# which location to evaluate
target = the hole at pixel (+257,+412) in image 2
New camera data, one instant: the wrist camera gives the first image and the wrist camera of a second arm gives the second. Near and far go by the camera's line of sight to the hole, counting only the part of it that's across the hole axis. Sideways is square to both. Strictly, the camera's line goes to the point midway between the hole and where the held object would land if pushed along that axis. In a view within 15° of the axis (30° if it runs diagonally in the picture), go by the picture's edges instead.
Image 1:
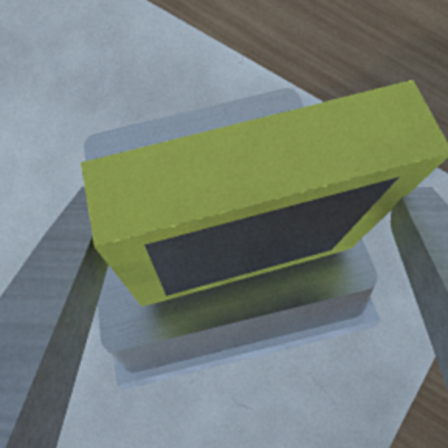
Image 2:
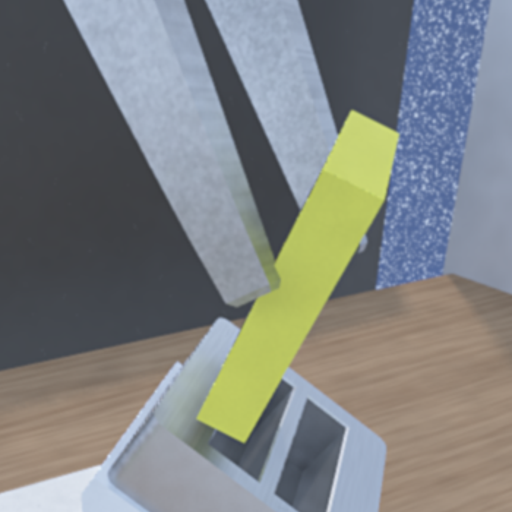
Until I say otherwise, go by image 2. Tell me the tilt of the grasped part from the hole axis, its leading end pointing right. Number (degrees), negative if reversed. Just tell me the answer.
10
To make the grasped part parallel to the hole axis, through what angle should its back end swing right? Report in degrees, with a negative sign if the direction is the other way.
10
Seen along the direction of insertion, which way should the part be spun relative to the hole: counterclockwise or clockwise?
It should be spun clockwise.
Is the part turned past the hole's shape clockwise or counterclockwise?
counterclockwise
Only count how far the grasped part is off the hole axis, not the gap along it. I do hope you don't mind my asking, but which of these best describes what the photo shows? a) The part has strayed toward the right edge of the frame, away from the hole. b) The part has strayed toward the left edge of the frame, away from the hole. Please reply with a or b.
b
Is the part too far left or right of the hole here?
left
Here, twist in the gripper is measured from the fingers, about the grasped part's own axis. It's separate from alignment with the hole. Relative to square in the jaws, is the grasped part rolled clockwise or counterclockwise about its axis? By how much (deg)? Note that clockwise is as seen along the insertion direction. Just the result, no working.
17 degrees counterclockwise
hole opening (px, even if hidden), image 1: (223, 231)
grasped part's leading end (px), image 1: (240, 251)
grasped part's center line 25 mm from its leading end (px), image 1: (248, 219)
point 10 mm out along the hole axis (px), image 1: (220, 212)
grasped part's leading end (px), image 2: (243, 378)
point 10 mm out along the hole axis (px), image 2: (283, 382)
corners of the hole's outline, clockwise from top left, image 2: (255, 355), (295, 386), (258, 480), (209, 444)
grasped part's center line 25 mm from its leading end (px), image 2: (293, 284)
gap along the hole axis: 5.8 mm
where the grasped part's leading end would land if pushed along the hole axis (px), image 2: (228, 395)
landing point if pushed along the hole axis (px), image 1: (241, 261)
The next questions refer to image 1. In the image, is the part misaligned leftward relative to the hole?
No
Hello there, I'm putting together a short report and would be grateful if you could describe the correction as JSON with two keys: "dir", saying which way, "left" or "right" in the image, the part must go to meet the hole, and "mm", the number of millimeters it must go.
{"dir": "left", "mm": 2.9}
